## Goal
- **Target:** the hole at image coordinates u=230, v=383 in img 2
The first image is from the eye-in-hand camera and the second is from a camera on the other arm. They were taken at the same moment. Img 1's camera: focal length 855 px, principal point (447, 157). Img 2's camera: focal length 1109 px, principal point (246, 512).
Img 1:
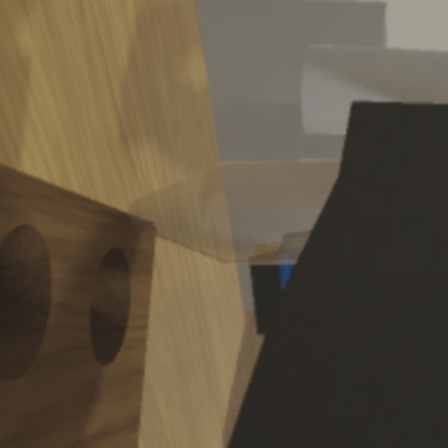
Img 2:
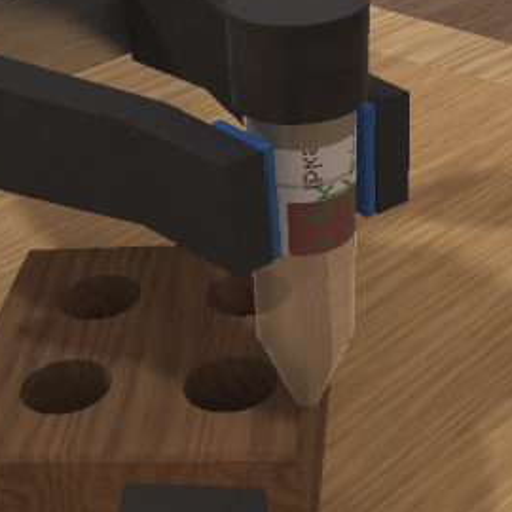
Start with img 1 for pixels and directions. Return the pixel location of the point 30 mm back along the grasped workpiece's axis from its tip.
(307, 211)
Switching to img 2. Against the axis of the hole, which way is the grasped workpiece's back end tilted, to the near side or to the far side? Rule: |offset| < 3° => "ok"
ok
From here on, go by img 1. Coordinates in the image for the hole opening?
(111, 305)
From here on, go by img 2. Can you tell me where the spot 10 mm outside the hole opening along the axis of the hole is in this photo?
(224, 342)
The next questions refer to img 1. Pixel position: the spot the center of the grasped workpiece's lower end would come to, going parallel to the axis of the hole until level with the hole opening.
(131, 213)
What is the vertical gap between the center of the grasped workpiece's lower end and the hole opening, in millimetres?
0.2 mm
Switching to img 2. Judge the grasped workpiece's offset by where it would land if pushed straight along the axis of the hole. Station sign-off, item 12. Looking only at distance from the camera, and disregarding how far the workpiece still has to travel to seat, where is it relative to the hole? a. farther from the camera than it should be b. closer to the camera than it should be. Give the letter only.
b
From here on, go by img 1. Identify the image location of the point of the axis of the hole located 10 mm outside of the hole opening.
(173, 307)
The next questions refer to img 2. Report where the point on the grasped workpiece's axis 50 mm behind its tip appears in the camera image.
(301, 156)
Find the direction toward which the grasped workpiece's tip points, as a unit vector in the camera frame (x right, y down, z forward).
[0.06, 0.73, 0.68]
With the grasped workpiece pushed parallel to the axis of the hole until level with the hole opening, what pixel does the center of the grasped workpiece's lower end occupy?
(307, 400)
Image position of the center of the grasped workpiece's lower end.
(307, 399)
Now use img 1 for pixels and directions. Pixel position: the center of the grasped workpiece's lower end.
(133, 213)
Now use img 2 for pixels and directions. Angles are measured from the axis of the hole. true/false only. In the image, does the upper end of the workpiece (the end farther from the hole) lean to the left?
false
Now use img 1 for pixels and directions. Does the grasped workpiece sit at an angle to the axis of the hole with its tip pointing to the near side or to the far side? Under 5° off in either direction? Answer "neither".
neither
